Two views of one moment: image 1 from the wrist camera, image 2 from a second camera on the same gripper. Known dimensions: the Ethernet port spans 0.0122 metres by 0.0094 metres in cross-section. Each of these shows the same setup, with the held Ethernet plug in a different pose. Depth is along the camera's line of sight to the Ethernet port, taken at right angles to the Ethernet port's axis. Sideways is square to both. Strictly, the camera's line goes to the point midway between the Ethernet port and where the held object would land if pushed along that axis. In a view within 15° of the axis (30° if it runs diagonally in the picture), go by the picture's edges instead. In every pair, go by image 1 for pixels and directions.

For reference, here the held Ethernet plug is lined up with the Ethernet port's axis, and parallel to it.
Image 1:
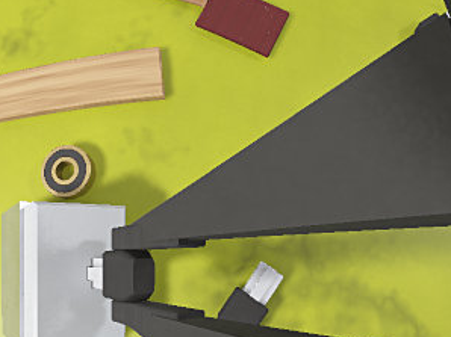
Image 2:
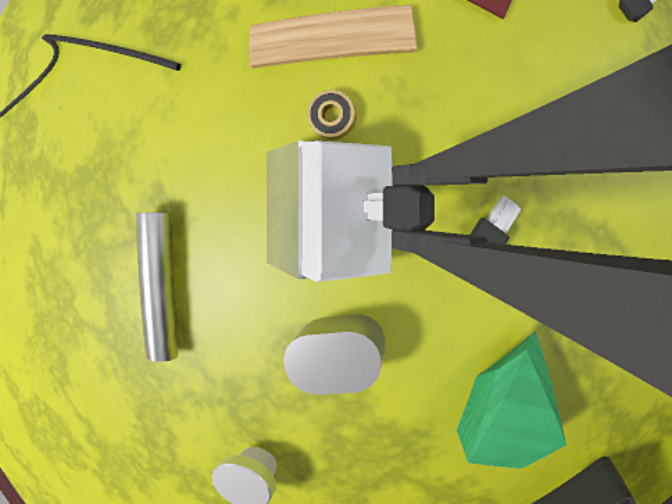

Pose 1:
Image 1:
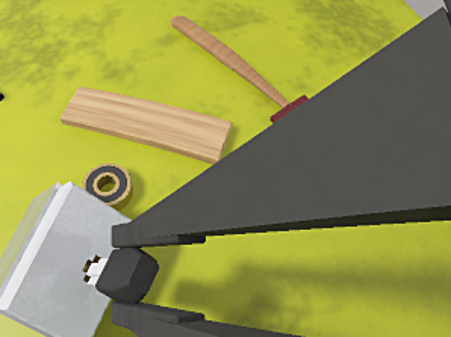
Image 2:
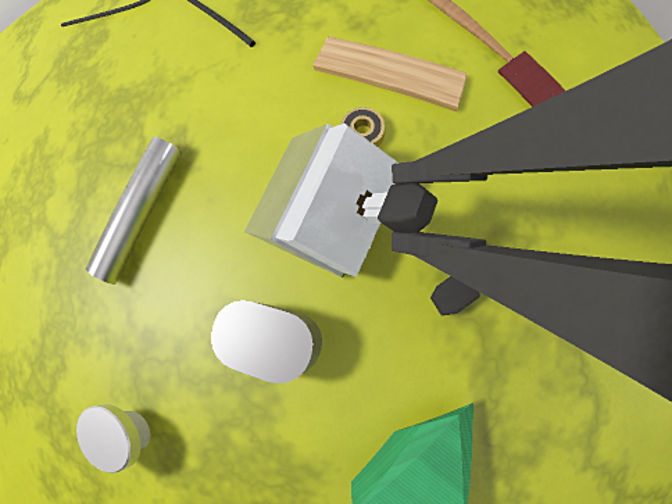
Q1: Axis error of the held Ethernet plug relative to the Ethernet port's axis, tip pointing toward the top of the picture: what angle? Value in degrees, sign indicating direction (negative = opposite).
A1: -1.5

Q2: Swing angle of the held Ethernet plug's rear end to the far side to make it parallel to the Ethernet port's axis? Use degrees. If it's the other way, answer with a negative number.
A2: -0.2

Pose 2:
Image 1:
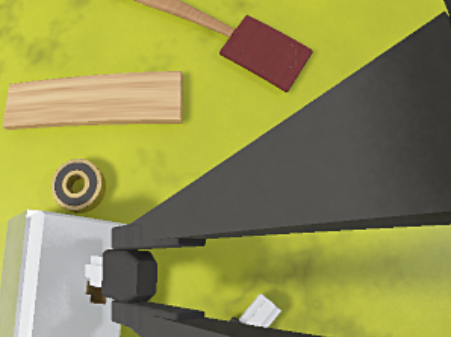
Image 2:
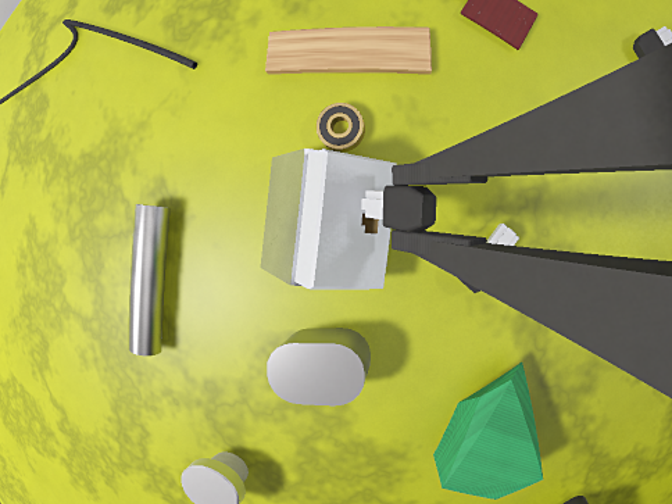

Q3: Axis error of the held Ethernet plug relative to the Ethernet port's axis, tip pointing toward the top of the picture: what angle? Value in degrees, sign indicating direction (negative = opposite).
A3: 2.5

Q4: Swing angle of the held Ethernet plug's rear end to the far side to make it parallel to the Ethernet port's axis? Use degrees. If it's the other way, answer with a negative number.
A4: -3.9

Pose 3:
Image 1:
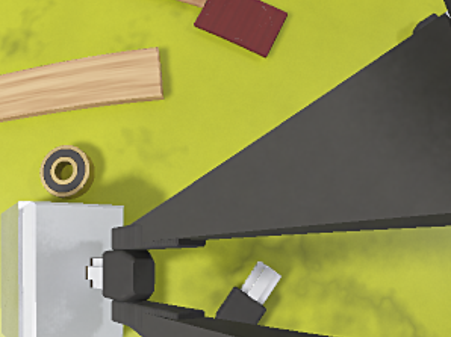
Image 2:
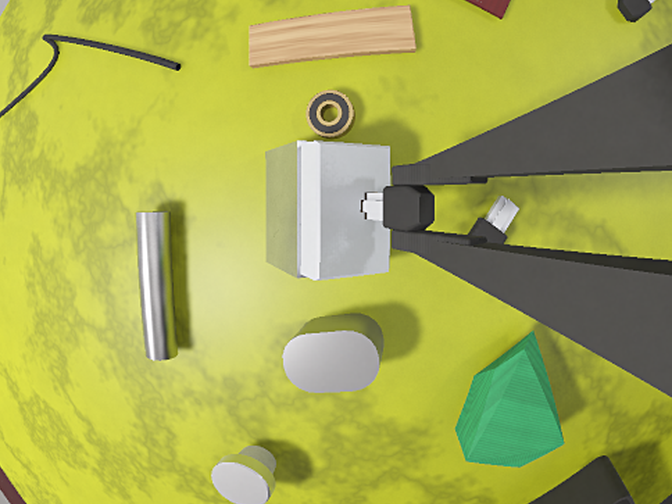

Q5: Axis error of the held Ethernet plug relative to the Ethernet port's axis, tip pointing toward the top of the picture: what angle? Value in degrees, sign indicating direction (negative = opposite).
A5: 0.1

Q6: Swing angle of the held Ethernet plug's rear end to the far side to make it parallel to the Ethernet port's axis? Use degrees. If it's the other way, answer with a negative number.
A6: 0.0

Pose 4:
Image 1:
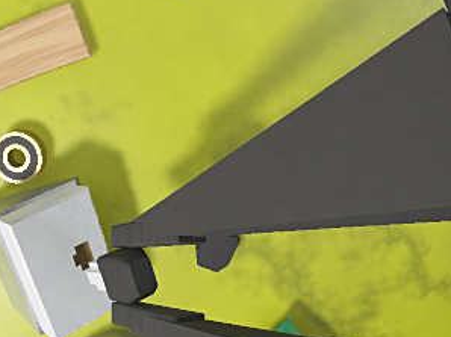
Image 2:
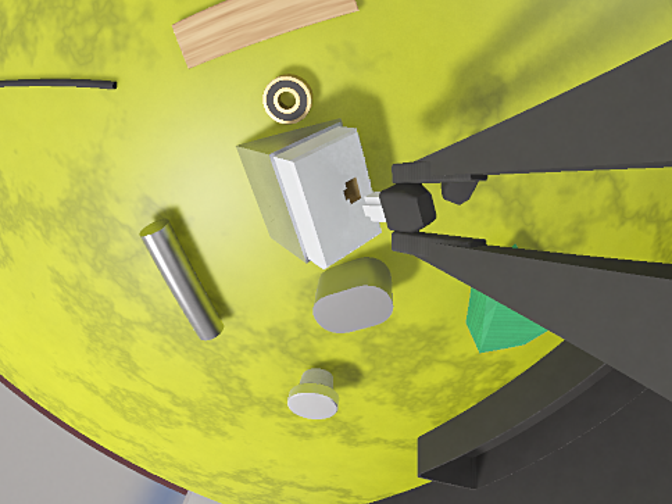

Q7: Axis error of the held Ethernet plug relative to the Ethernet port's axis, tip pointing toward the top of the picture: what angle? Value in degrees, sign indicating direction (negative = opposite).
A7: -8.7

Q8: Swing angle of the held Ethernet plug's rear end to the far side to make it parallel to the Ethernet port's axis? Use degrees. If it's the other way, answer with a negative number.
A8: 10.7
